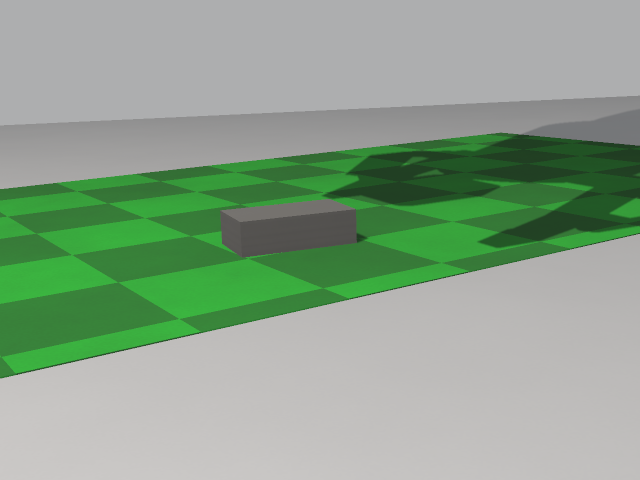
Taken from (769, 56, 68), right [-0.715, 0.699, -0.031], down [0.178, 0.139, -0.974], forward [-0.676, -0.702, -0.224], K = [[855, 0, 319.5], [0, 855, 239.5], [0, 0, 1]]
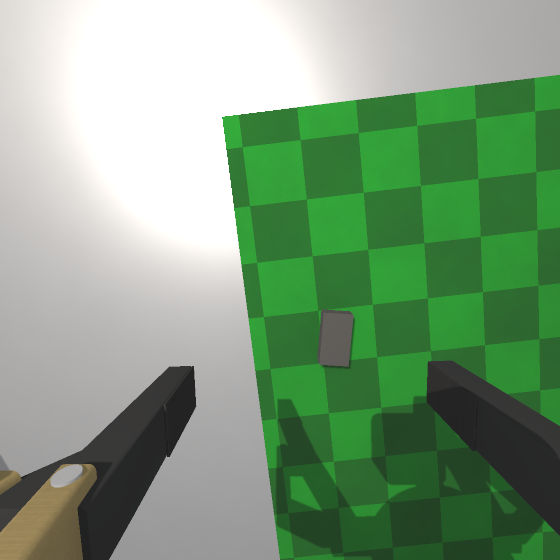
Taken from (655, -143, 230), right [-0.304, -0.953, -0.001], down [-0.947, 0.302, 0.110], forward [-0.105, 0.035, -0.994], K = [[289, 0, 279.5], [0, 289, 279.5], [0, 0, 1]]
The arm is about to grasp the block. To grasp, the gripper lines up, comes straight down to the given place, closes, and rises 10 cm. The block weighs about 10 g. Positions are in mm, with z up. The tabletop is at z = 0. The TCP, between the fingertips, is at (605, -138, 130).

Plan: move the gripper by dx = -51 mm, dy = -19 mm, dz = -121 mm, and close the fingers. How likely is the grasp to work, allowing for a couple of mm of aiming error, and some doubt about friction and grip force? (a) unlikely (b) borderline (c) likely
b
